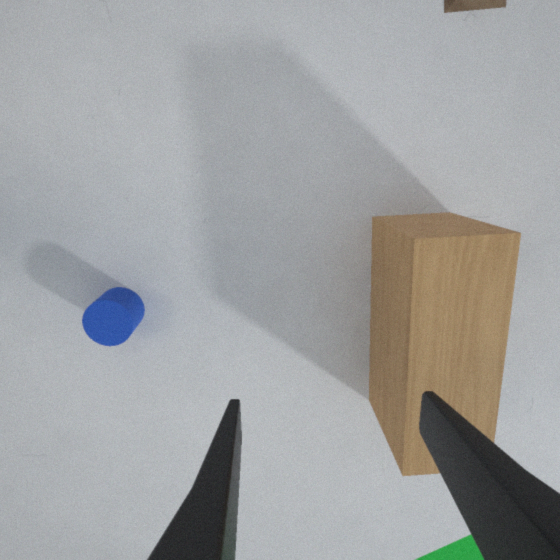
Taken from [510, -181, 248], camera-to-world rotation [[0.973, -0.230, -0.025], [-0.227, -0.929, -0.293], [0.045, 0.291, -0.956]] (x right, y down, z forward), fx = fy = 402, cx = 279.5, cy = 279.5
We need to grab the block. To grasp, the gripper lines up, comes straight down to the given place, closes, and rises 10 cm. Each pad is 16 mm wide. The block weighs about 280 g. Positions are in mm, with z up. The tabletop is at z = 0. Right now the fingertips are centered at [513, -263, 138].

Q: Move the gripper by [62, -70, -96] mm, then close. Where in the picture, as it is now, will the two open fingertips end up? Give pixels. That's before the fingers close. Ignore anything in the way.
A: [379, 392] and [474, 388]

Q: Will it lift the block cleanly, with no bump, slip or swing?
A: Yes

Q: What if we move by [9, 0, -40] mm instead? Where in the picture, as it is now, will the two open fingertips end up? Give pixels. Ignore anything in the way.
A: [266, 354] and [405, 349]

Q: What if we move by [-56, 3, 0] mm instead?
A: [70, 450] and [251, 442]

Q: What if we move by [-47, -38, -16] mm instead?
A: [150, 501] and [299, 493]

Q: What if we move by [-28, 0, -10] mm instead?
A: [163, 418] and [330, 411]
